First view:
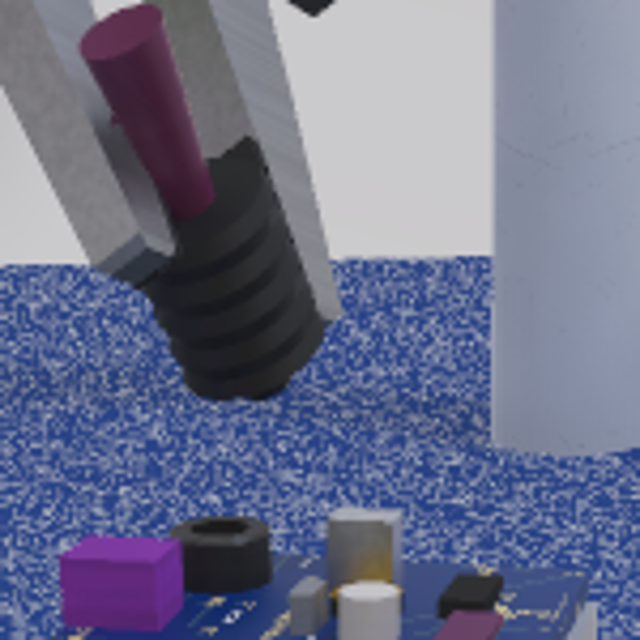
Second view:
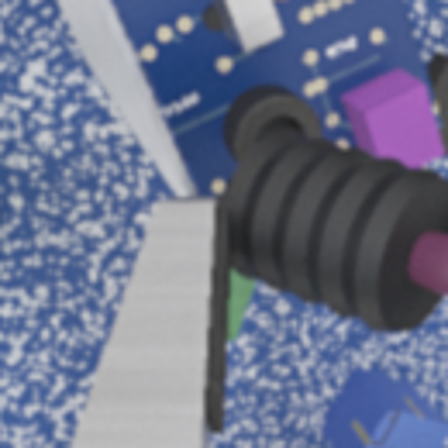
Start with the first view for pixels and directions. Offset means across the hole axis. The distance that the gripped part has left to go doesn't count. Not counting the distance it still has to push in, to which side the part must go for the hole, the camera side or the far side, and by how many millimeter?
To the camera side, 8 mm.

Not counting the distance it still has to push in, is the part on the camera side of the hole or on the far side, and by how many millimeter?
On the far side, 8 mm.

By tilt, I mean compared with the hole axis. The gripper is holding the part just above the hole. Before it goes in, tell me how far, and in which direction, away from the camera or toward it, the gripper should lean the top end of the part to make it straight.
24 degrees, away from the camera

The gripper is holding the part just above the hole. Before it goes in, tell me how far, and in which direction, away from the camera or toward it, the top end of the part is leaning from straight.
24 degrees, toward the camera

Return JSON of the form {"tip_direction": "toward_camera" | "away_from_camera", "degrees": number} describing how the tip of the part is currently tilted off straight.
{"tip_direction": "away_from_camera", "degrees": 24}

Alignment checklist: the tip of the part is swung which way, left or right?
right

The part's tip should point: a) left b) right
a

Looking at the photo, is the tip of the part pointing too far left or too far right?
It's pointing too far right.

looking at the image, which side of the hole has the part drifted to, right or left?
right

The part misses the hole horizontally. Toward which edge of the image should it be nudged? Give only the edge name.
left
